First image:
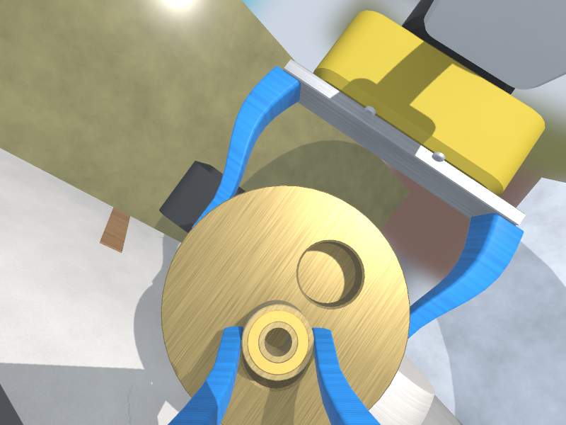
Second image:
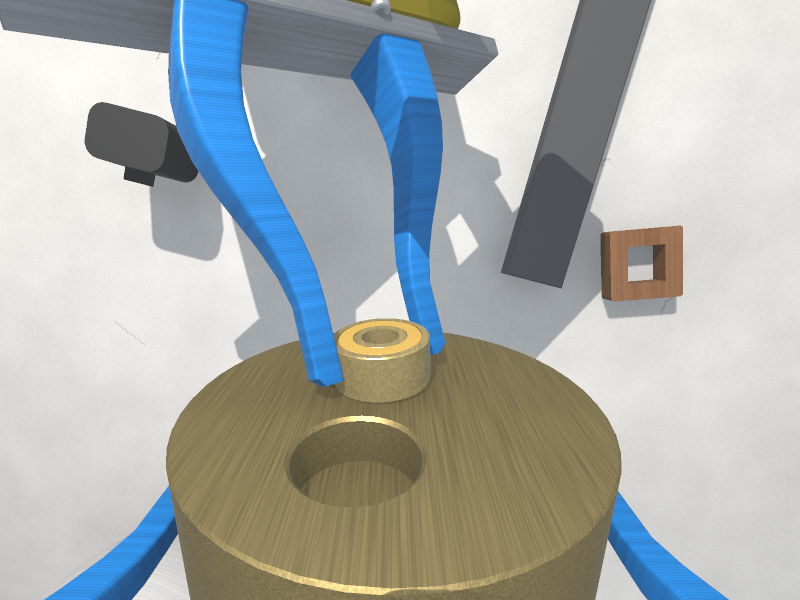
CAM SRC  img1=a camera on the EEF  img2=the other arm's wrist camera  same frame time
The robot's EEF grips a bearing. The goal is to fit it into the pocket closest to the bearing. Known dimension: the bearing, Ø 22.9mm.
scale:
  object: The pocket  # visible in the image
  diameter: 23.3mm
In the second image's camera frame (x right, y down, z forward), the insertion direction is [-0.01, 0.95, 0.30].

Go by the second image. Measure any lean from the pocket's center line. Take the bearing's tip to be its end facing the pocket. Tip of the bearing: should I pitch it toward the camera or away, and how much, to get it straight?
Toward, 2°

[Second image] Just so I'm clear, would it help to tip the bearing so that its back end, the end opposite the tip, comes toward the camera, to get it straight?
No

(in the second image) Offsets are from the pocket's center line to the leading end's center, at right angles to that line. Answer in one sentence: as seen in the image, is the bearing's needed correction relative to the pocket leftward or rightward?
Its needed correction is leftward.

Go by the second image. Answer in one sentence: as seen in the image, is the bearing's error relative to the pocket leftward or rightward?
Its error is rightward.

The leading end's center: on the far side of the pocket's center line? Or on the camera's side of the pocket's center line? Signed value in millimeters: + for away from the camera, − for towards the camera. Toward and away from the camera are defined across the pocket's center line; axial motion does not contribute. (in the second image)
-5.9

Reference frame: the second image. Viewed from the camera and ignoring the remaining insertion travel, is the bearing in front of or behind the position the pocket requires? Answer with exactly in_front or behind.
in_front

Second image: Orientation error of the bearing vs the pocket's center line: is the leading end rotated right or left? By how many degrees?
Right, 3 degrees

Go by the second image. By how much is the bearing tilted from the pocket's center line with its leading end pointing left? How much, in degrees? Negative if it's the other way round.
-3
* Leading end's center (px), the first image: [276, 333]
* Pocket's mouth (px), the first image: [275, 353]
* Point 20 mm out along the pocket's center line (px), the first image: [274, 375]
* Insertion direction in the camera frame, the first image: [0.00, 0.14, 0.99]
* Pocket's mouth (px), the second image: [368, 369]
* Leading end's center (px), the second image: [382, 375]
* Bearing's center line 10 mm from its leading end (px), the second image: [380, 337]
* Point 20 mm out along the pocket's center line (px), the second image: [367, 293]
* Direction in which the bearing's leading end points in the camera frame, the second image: [0.05, 0.94, 0.34]
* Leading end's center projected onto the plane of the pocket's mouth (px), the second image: [382, 380]
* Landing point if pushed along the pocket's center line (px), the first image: [276, 333]
